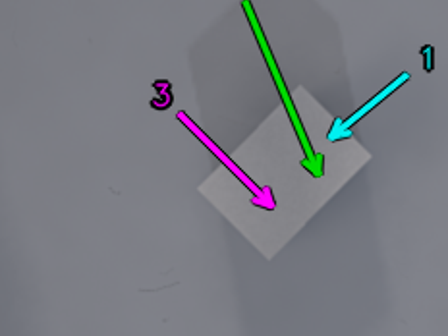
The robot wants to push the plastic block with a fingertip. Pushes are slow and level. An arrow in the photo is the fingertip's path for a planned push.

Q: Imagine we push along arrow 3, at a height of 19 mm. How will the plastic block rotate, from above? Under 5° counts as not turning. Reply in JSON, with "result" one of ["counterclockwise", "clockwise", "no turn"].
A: {"result": "counterclockwise"}
